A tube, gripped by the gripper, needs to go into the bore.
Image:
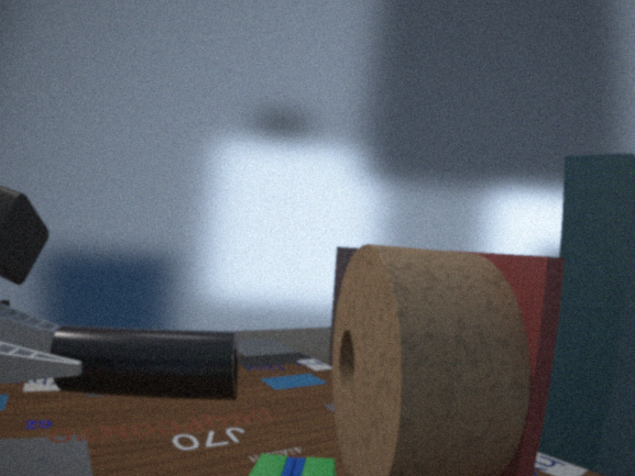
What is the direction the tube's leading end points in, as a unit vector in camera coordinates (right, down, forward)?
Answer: [0.96, 0.02, 0.27]

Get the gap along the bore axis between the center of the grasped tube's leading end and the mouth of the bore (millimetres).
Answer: 49.0 mm

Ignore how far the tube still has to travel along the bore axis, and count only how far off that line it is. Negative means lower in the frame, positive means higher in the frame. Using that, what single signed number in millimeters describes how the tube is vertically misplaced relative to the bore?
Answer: -2.6 mm

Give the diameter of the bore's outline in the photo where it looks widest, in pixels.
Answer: 65 px

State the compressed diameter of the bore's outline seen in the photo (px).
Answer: 15 px

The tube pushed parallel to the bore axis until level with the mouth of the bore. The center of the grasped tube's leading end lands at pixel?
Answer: (348, 368)

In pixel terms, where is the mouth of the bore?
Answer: (346, 362)

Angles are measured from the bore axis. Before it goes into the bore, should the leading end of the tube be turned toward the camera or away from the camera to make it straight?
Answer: away

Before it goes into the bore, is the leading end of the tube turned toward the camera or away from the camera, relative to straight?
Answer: toward

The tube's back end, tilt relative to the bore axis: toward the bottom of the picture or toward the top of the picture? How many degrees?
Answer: Down, 1°

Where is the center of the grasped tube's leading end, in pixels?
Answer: (235, 365)

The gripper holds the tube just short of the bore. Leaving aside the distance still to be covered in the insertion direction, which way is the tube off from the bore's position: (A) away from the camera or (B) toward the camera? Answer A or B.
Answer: B

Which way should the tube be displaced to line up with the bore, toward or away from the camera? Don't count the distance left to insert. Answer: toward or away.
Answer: away
